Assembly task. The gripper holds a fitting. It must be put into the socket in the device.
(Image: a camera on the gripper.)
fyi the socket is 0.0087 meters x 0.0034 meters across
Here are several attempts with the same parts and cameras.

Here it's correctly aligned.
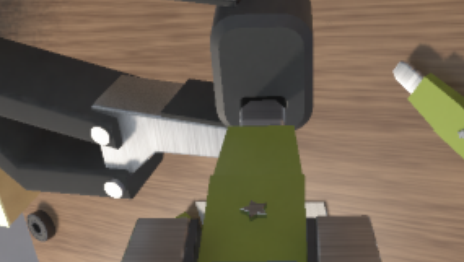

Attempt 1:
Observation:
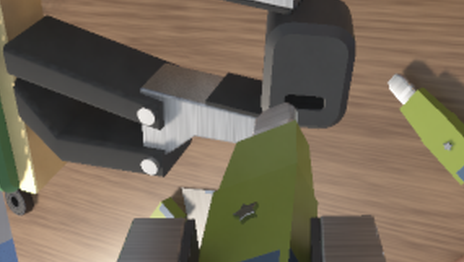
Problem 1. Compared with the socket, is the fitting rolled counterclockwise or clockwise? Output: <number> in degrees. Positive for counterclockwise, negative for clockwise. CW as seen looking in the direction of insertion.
+30
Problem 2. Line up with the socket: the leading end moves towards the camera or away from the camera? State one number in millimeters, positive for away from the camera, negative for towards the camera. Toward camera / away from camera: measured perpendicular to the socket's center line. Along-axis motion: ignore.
+8
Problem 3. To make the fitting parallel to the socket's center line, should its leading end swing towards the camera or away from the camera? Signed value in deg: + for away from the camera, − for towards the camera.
-2
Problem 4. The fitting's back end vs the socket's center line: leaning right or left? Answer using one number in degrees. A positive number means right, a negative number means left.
-3
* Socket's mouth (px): x=304, y=102

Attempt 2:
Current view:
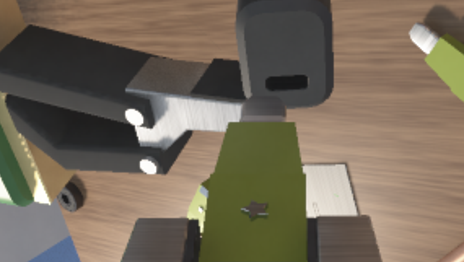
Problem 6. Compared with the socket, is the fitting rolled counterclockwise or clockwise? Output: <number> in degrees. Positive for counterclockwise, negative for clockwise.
-4
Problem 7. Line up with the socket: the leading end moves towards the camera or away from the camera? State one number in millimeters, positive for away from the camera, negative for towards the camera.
+3
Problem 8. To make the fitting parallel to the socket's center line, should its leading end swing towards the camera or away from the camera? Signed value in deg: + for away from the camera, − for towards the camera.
-2
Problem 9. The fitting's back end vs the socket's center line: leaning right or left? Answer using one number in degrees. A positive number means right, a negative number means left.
0
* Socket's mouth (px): x=287, y=83

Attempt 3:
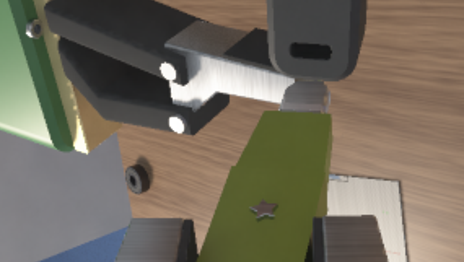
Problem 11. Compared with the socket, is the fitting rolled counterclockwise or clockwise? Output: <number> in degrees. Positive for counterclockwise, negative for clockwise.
+3
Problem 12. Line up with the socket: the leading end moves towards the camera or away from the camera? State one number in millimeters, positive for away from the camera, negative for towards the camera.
+3
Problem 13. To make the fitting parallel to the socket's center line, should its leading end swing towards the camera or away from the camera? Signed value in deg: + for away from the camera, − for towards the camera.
+6
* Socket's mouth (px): x=310, y=51
